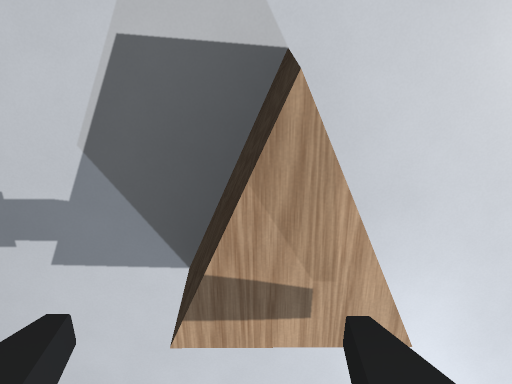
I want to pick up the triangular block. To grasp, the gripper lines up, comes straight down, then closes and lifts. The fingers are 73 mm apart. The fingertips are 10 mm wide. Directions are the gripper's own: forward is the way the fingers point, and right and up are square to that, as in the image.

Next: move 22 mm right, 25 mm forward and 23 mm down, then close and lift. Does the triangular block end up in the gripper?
No

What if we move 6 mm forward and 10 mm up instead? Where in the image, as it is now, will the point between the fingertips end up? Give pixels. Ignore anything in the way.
(209, 283)

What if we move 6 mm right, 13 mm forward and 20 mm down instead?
(233, 347)

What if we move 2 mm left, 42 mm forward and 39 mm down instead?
(219, 328)

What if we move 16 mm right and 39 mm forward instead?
(266, 250)

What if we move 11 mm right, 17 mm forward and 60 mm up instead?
(249, 91)
